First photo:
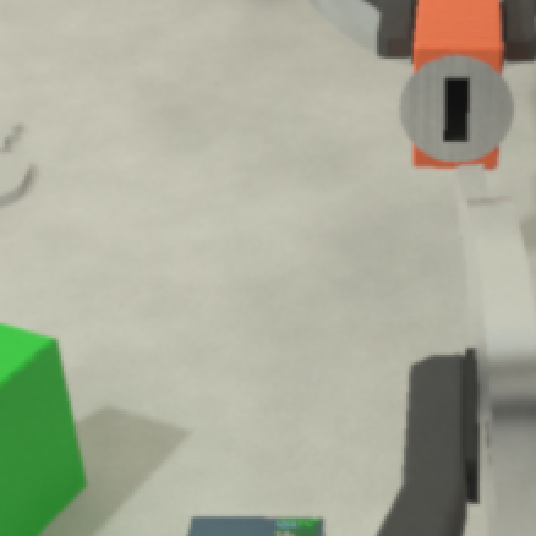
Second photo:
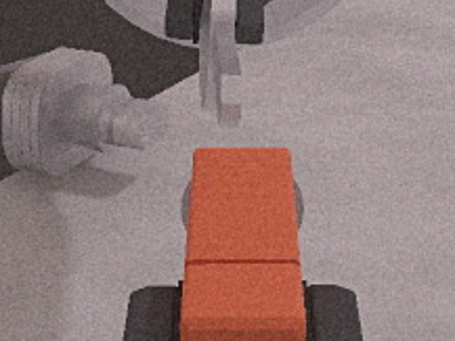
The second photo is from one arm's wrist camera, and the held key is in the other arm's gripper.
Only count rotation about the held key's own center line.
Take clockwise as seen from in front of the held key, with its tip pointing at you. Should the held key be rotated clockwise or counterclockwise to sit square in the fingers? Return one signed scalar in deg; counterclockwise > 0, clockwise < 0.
-1
